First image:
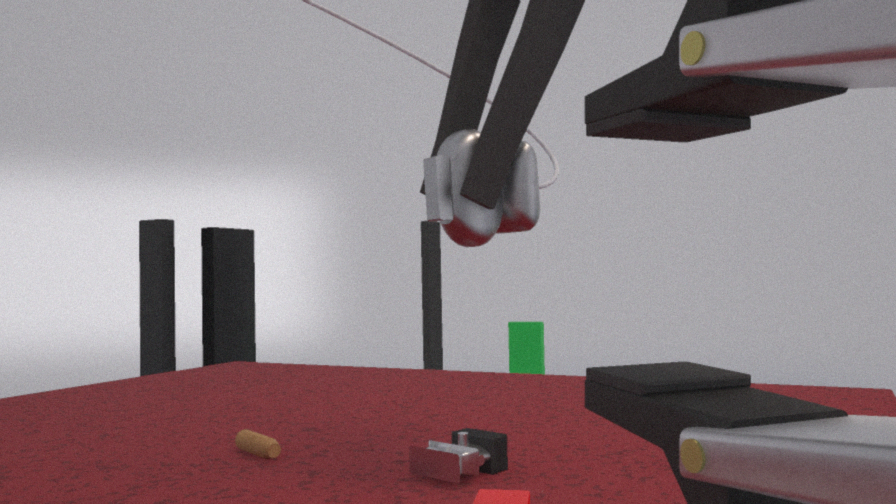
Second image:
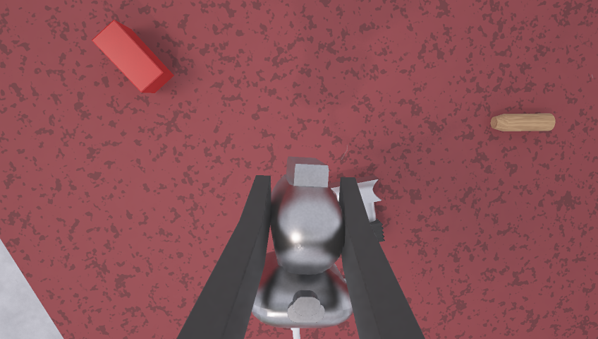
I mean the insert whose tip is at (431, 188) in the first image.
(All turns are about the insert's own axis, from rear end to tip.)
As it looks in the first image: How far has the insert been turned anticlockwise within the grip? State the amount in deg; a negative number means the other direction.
8
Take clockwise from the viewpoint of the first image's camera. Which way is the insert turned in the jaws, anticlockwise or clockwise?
Anticlockwise
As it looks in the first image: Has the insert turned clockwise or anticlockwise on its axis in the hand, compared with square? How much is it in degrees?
Anticlockwise, 8 degrees
